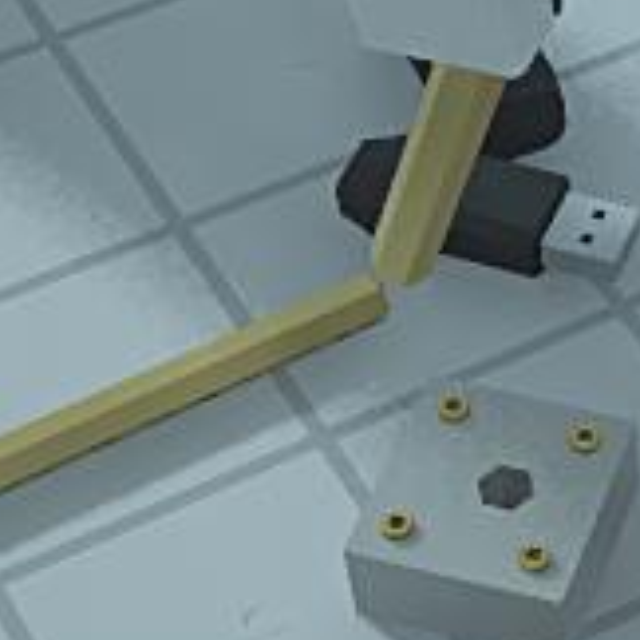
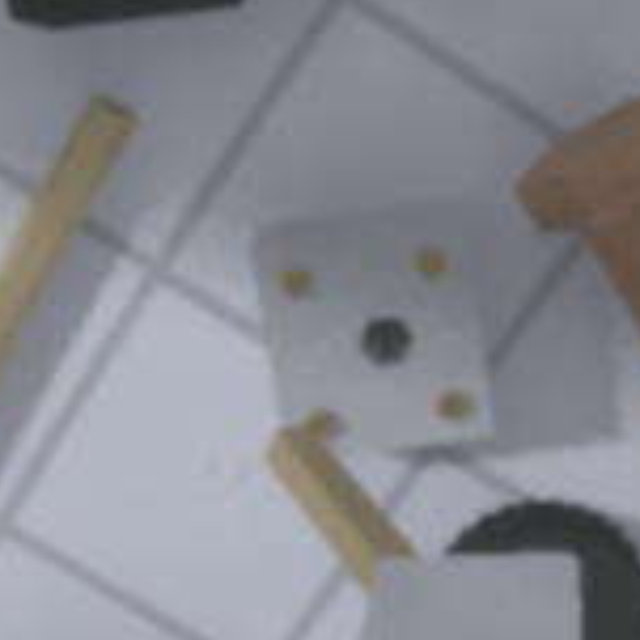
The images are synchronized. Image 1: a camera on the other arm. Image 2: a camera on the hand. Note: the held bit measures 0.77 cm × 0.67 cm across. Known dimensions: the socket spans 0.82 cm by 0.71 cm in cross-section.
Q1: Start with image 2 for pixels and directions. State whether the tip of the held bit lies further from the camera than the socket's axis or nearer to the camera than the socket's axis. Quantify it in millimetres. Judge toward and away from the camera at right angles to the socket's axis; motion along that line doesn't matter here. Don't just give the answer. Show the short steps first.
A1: Image 2: tip at (293, 450), socket at (386, 341)
Image 1: tip at (399, 263), socket at (506, 487)
Let g be the gap along the axis, d the offset away from image 2's camera, and s the offset to the right in image 2
s ≈ -10.3 mm
In image 2 it looks 13.2 mm out along the axis: 0.3 g + 0.95 d + 0.07 s = 13.2
In image 1 it looks 28.1 mm out along the axis: 0.63 g - 0.59 d - 0.5 s = 28.1
Solving: g = 38.7 mm, d = 2.4 mm
Final answer: Further, 2.4 mm

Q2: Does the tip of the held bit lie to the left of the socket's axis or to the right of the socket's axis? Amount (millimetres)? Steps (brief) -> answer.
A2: Tip at (293, 450), socket at (386, 341)
Gap along the axis ≈ 38.6 mm
Pushed straight in, it lands at (311, 350)
Its miss has a component of 73.8 px to the left
Scale that way ≈ 7.16 px/mm
Offset = 73.8 / 7.16 = 10.3 mm
Final answer: Left, 10.3 mm

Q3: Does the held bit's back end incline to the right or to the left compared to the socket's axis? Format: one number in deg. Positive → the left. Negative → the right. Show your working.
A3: Tip at (293, 450)
20 mm back along its center line: (350, 521)
If it were straight, that would be at (281, 518)
The difference has a component of 68.2 px to the right
At about 9.33 px/mm, that's 68.2 / 9.33 = 7.3 mm
Its back end leans asin(7.3 / 20) = 21° that way, so its tip points to the left
Final answer: -21
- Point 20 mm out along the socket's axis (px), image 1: (494, 387)
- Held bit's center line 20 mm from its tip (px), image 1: (432, 172)
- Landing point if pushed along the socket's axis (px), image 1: (431, 468)

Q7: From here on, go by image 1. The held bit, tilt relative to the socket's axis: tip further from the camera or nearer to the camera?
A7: Further

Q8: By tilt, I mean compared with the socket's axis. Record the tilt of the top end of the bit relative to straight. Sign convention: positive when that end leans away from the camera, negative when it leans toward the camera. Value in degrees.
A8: -15°
